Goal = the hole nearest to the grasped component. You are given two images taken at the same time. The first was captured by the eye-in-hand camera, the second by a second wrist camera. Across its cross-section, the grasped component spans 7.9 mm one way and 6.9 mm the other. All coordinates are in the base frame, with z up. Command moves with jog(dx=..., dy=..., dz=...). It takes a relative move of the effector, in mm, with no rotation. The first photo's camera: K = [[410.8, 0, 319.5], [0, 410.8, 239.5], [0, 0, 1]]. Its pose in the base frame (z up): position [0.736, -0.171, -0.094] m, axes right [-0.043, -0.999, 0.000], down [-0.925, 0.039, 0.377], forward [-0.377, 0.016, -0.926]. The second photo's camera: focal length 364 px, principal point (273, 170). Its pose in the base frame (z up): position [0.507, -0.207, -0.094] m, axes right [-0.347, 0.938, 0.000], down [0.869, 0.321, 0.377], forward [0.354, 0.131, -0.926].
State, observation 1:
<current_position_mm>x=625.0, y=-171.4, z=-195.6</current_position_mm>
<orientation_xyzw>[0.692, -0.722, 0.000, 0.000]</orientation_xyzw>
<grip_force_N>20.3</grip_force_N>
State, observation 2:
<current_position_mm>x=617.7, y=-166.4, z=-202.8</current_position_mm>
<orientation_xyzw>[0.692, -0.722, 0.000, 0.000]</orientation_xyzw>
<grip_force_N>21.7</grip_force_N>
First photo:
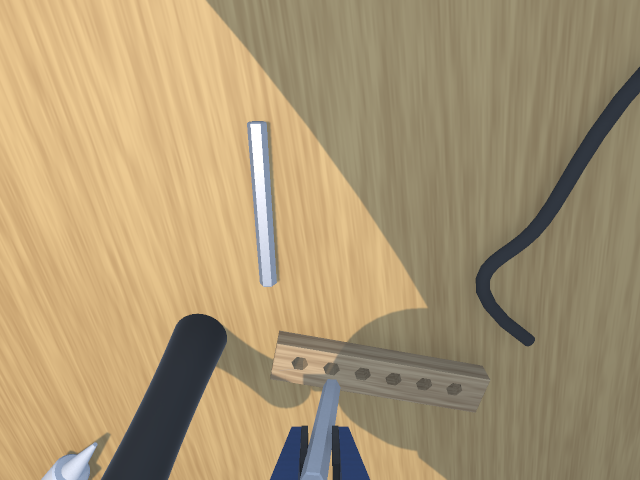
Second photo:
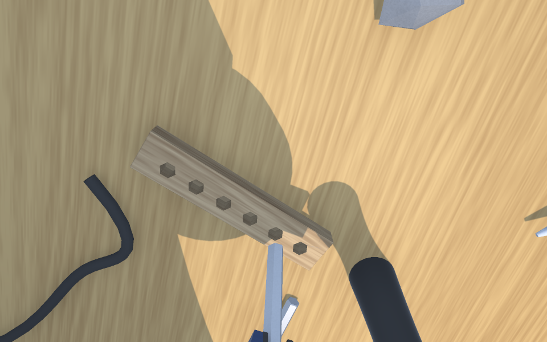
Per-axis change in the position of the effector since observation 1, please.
x=-7.3, y=5.0, z=-7.2

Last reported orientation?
[0.692, -0.722, 0.000, 0.000]

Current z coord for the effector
-202.8

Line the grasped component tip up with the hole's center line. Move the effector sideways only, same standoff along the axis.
jog(dx=0.1, dy=-0.1, dz=0.0)
